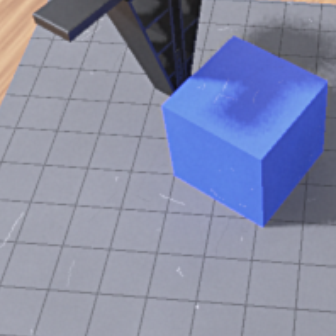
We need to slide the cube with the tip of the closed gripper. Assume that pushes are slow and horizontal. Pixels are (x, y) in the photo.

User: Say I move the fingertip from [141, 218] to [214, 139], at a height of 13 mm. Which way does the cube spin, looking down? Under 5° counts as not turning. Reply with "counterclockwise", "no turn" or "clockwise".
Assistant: clockwise
